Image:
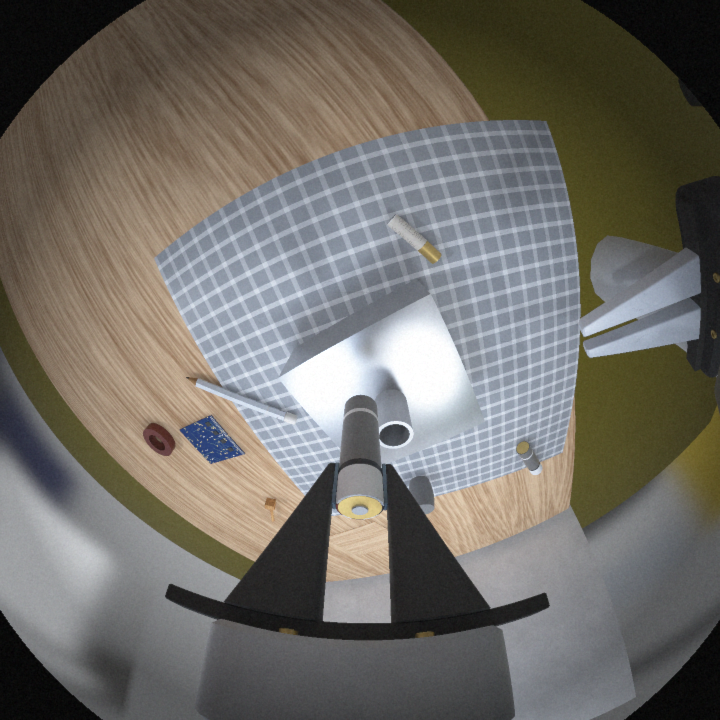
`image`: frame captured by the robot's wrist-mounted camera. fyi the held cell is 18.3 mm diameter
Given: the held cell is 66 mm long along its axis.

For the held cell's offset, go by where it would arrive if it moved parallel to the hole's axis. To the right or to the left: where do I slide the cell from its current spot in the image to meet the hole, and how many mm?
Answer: To the right, 18.8 mm
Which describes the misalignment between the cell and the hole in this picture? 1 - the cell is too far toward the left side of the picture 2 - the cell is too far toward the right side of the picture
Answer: 1
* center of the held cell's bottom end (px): [360, 408]
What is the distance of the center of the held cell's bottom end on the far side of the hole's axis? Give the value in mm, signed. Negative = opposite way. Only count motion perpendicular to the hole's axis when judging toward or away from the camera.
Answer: -23.0
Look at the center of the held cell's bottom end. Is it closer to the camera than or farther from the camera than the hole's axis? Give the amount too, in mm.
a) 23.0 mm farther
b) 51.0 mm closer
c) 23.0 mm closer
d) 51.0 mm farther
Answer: c
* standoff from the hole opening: 0.4 mm
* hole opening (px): [394, 435]
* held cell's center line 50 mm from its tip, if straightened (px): [358, 480]
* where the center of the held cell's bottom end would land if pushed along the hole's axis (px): [360, 407]
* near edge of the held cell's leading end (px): [359, 394]
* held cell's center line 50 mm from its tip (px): [360, 478]
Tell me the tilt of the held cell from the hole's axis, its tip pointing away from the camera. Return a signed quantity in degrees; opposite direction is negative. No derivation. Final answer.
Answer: 1
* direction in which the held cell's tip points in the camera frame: [0.00, -0.48, 0.88]
